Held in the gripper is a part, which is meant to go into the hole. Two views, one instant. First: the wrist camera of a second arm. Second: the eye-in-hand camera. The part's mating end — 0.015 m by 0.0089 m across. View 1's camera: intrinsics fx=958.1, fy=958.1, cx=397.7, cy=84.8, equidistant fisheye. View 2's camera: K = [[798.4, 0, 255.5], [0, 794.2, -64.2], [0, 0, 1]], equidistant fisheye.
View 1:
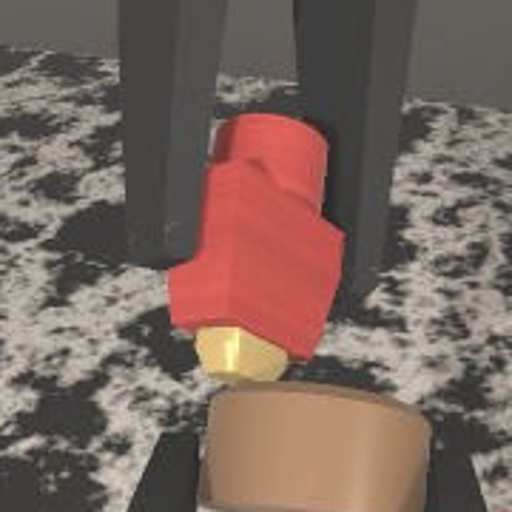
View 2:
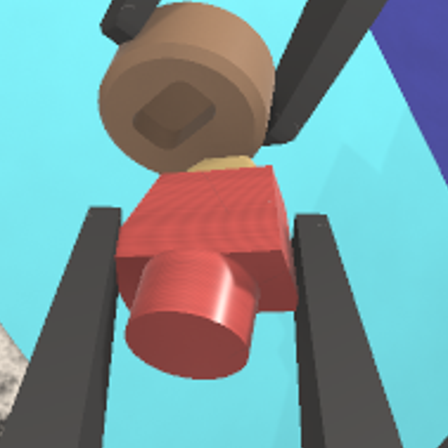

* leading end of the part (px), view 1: (237, 381)
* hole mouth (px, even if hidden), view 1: (332, 405)
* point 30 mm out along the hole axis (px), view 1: (352, 229)
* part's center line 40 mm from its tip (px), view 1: (268, 159)
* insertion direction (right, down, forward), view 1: [-0.09, 0.85, -0.51]
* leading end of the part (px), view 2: (228, 168)
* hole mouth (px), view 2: (173, 116)
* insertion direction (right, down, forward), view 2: [0.12, -0.40, 0.91]
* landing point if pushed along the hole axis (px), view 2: (230, 162)
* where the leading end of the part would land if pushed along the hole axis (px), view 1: (236, 394)
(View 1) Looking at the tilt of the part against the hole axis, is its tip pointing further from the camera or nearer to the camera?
nearer
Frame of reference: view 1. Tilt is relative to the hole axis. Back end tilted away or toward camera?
away
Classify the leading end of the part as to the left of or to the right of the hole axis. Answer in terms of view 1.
left
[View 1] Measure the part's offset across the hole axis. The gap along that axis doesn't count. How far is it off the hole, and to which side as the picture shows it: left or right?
15 mm to the left
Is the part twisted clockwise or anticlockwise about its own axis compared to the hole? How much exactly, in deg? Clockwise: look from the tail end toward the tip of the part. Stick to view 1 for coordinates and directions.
clockwise, 33°
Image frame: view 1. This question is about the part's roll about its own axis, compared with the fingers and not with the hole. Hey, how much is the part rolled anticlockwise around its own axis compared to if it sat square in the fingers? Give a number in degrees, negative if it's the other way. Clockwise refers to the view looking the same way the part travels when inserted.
17
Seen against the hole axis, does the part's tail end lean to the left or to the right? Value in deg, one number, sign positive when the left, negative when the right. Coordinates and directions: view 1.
1
